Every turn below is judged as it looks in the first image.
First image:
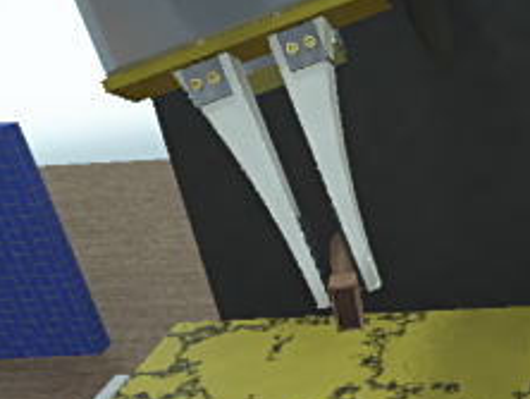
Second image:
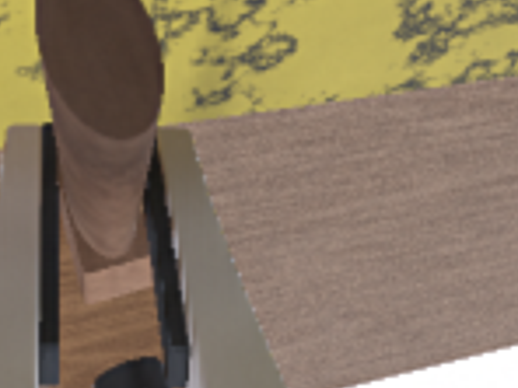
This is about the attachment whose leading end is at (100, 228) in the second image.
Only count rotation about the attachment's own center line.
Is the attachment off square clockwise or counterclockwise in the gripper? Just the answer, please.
clockwise
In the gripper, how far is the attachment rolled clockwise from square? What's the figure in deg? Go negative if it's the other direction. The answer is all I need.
15
